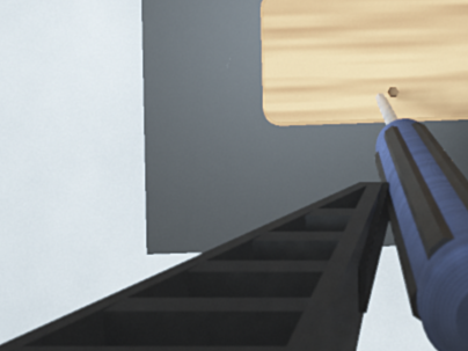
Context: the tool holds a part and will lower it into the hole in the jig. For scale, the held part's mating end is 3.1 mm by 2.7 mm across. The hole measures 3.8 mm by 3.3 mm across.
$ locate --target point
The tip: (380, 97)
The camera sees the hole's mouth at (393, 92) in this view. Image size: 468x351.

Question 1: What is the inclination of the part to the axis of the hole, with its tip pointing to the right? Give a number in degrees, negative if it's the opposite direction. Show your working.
Tip at (380, 97)
50 mm back along its center line: (392, 123)
If it were straight, that would be at (353, 123)
The difference has a component of 38.6 px to the right
At about 4.27 px/mm, that's 38.6 / 4.27 = 9.0 mm
Its back end leans asin(9.0 / 50) = 10° that way, so its tip points to the left
So: -10
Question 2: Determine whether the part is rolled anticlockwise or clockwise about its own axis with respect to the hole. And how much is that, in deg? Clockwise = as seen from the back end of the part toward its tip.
Hard to tell from this view: probably between 27 degrees clockwise and 1 degree anticlockwise. I'd look again from closer, or from another side.
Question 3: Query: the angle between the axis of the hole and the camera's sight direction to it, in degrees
9 degrees
